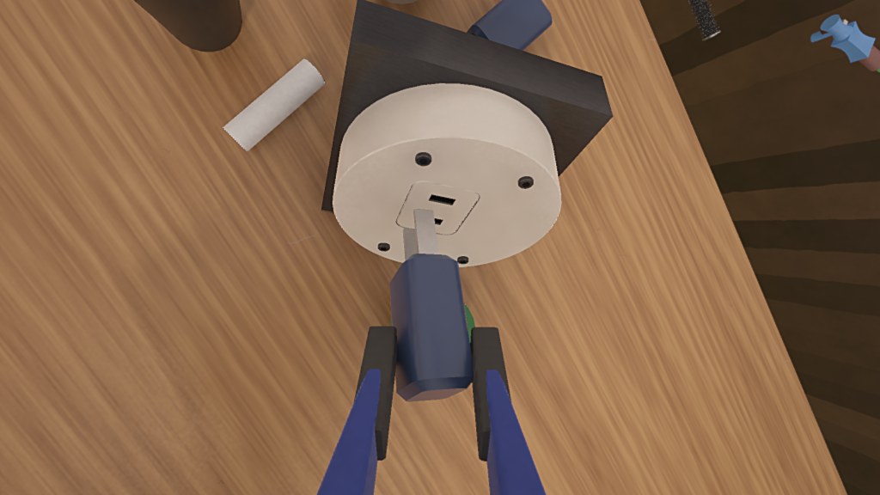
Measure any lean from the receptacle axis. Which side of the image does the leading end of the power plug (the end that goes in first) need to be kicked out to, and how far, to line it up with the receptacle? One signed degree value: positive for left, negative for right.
-7°
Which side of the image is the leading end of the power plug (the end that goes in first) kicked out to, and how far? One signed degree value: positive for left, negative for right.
7°
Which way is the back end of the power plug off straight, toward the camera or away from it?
Away from the camera, by 4°.
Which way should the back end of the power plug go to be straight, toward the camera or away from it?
Toward the camera, by 4°.
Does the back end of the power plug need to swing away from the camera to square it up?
No
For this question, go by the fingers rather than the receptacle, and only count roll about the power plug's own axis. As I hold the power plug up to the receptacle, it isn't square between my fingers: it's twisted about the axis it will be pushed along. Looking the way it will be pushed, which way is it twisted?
Clockwise
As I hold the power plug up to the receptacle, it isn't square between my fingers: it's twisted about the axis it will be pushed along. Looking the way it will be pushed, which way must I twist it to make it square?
Counterclockwise
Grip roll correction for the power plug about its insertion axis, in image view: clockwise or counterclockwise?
counterclockwise
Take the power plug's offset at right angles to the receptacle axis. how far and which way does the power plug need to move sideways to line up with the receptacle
6 mm right
